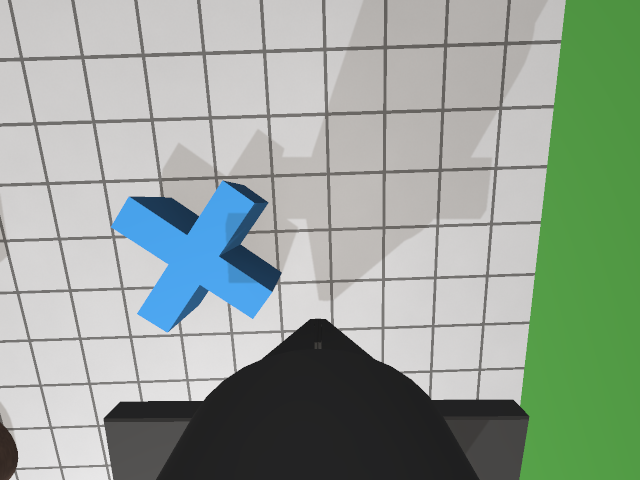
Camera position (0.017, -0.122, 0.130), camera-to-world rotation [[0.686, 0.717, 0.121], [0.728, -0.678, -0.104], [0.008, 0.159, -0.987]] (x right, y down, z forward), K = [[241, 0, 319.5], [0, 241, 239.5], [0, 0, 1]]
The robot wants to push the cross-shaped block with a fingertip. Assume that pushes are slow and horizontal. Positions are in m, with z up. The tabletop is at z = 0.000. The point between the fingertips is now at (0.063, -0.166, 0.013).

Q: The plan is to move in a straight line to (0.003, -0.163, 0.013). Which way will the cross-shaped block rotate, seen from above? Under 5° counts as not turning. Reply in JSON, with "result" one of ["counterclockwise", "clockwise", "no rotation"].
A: {"result": "counterclockwise"}

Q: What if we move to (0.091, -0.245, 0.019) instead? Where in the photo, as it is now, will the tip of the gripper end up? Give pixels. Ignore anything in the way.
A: (246, 459)

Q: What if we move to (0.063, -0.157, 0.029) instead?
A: (332, 328)
